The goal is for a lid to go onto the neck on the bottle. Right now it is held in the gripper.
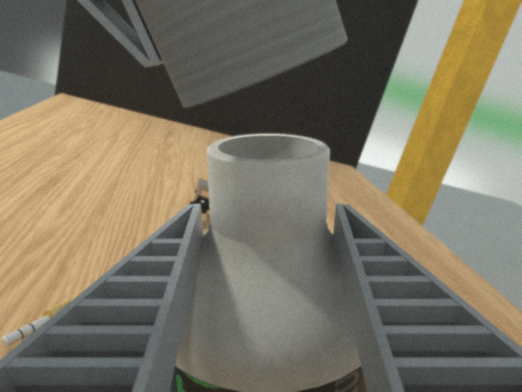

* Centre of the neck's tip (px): (268, 146)
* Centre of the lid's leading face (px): (264, 74)
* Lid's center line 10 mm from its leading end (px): (243, 19)
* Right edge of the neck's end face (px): (326, 146)
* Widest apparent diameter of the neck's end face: 118 px
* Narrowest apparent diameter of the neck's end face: 28 px
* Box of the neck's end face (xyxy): [209, 133, 327, 161]
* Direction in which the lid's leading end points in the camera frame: [0.36, 0.88, 0.31]
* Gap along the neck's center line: 15.9 mm
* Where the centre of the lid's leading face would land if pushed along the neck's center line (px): (264, 158)

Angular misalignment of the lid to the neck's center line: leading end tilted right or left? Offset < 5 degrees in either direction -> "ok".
Right

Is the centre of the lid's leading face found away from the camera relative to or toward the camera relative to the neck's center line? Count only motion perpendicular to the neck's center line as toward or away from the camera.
Toward

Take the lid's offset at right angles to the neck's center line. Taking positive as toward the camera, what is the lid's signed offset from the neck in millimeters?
+10.2 mm
